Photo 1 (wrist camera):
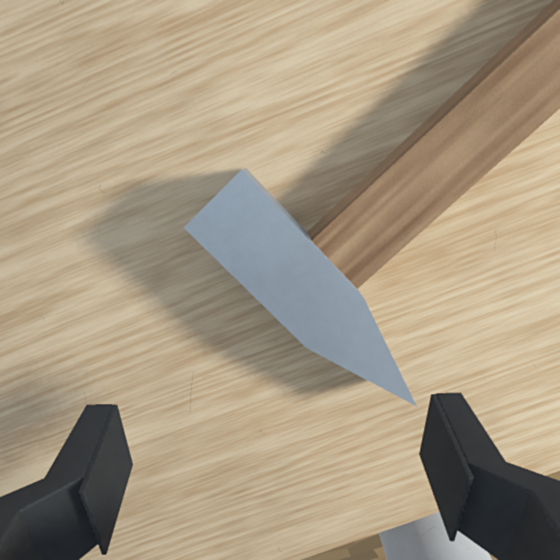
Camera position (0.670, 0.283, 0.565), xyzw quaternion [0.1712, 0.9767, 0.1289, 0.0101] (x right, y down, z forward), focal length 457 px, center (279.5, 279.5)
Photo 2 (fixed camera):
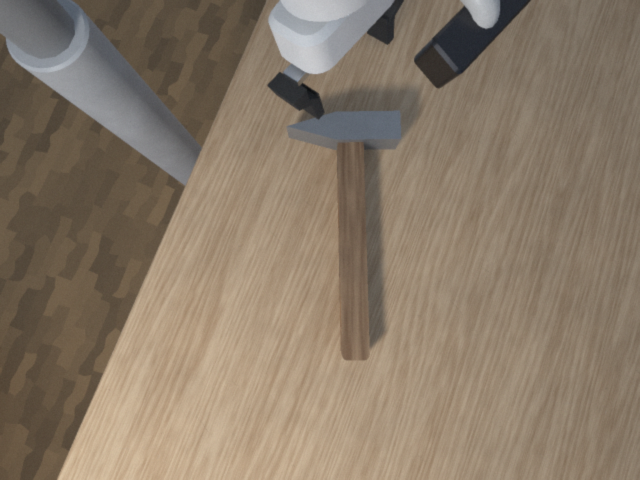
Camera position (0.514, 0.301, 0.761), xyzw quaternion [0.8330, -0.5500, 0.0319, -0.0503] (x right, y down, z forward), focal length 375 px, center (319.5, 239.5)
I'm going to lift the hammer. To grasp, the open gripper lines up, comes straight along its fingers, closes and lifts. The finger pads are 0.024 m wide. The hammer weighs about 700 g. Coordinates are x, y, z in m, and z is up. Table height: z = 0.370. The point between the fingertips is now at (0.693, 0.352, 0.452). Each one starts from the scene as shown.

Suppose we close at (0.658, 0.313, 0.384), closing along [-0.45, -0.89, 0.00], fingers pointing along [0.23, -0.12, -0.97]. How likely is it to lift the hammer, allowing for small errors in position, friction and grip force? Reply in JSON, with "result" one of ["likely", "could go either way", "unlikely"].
{"result": "unlikely"}

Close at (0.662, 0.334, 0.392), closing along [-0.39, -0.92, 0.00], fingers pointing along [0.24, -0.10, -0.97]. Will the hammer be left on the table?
Yes

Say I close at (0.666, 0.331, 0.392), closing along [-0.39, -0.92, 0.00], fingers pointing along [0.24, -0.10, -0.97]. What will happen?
It slips out of the fingers as they lift.

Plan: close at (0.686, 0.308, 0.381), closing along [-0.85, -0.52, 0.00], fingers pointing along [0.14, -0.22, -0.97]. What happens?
It's held firmly, and lifts cleanly.
